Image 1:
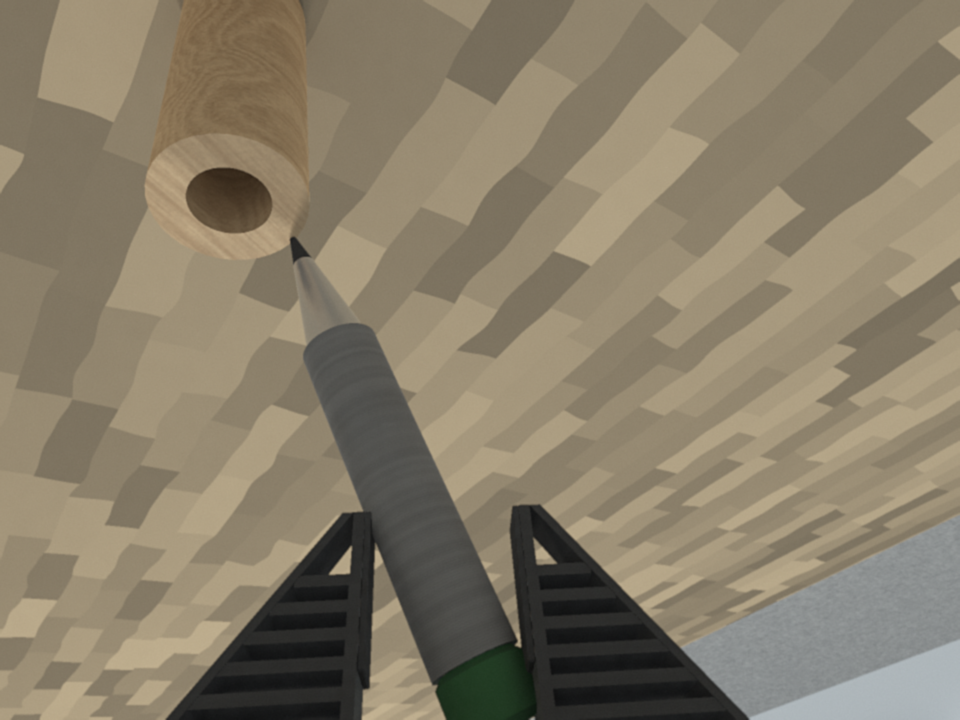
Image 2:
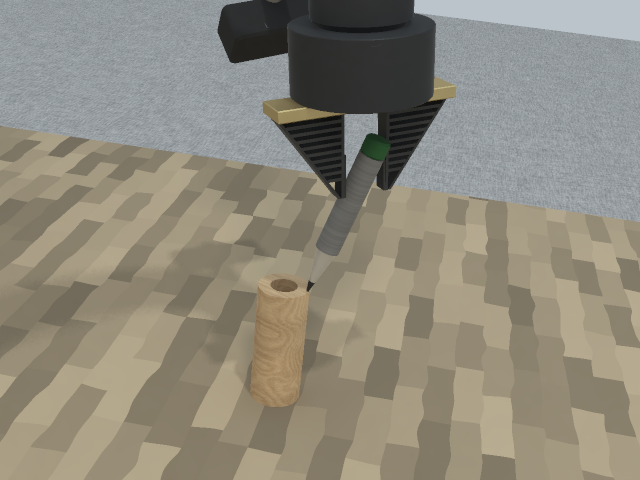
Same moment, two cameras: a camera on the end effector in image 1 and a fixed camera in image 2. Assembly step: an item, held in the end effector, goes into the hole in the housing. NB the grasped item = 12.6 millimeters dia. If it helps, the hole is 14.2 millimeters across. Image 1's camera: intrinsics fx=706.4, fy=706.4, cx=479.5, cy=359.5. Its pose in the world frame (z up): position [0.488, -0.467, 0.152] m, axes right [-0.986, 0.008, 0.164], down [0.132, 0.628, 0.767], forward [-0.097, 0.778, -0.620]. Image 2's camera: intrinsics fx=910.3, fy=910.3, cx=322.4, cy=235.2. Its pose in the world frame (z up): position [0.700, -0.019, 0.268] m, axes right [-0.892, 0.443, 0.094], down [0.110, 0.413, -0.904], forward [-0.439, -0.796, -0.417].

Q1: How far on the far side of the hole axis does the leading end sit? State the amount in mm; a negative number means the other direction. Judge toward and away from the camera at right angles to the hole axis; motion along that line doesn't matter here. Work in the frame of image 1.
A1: 6.8
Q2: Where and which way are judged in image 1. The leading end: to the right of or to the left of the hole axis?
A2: Right
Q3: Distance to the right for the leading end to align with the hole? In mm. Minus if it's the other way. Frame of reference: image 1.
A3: -11.0
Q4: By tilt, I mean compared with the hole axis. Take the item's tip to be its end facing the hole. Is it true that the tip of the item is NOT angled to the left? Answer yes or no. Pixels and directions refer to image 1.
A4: no
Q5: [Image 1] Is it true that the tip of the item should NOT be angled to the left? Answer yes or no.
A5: yes
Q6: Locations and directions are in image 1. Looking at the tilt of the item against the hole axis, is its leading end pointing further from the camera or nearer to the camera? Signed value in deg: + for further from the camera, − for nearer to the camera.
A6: -3
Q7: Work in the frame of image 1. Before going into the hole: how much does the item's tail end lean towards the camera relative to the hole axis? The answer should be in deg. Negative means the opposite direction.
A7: -3
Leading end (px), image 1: (292, 239)
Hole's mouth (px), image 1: (229, 201)
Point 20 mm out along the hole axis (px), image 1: (222, 283)
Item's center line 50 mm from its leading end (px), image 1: (392, 471)
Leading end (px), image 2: (307, 291)
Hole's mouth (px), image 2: (284, 285)
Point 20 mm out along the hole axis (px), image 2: (287, 250)
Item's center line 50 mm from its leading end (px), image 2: (346, 207)
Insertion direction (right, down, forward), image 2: [-0.09, 0.90, 0.42]
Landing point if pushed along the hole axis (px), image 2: (307, 291)
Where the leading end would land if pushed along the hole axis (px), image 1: (292, 237)
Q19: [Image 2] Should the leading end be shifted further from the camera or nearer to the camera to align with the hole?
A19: Further
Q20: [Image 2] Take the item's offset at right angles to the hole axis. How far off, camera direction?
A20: 4.4 mm too close to the camera.
